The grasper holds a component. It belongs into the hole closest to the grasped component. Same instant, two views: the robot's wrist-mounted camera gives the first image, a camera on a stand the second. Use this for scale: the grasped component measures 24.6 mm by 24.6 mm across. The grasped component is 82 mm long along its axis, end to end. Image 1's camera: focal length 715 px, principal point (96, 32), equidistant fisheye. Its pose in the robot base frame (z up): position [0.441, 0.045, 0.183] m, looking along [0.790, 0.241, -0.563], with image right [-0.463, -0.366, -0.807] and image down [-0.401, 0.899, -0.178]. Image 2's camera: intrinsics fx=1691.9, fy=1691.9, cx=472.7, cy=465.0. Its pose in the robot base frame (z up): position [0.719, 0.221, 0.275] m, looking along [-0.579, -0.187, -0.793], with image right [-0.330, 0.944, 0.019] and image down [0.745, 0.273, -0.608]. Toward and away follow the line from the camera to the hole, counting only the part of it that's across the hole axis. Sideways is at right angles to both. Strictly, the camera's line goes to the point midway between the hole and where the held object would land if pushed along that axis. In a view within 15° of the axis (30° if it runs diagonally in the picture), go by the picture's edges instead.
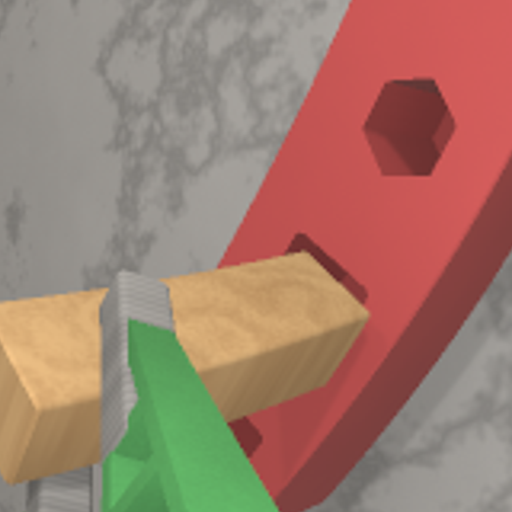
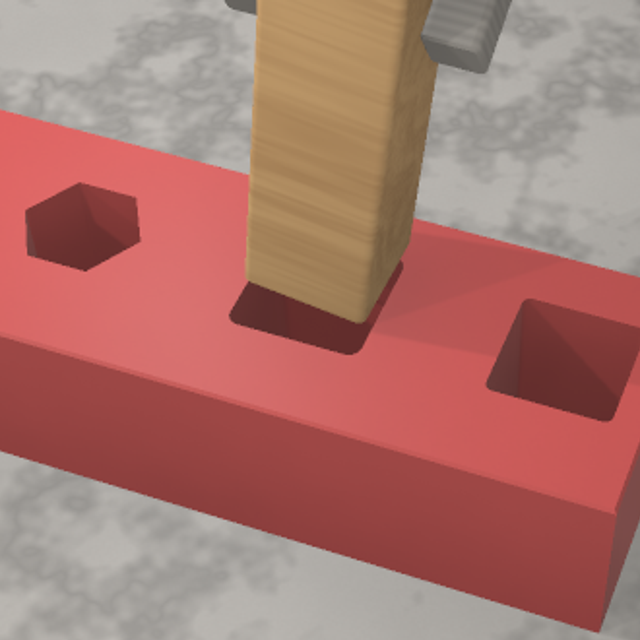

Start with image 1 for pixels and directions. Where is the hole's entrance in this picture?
(307, 302)
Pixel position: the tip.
(315, 318)
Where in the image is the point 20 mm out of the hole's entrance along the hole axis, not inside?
(254, 310)
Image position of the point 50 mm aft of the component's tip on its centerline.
(146, 365)
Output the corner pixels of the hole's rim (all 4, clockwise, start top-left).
(298, 228), (371, 293), (314, 377), (251, 309)
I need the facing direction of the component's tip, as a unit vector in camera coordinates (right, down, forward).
[0.85, 0.06, 0.53]
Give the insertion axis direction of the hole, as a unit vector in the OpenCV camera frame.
[0.81, 0.18, 0.56]
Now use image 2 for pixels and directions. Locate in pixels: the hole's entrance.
(317, 290)
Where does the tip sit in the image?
(328, 260)
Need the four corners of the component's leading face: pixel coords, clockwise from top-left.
(297, 199), (407, 241), (360, 324), (246, 279)
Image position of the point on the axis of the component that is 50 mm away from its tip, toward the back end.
(349, 61)
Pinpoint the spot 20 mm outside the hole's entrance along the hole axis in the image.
(311, 214)
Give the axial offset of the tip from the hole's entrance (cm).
0.26 cm
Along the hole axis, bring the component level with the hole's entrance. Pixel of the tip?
(329, 269)
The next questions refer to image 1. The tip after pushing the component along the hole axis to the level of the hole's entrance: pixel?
(322, 317)
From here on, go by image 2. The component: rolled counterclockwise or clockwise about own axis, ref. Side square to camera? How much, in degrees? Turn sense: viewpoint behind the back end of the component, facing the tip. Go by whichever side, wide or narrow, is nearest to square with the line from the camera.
Clockwise, 19°
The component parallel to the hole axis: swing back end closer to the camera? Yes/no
No
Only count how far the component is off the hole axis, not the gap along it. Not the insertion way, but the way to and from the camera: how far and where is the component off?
5.2 mm too far from the camera
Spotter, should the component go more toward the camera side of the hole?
Yes
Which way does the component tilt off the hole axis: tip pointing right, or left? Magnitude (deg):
Left, 7°
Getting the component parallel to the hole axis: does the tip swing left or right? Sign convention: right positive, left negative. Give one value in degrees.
7
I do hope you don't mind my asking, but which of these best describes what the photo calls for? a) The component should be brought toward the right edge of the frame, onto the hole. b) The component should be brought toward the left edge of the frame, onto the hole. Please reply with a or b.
b
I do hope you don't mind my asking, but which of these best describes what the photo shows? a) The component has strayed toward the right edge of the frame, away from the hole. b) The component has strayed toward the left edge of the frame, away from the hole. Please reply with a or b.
a
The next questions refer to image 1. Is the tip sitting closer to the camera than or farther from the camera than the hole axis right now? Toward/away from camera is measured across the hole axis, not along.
Closer
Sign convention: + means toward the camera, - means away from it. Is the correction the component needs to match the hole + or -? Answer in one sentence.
The correction is -.
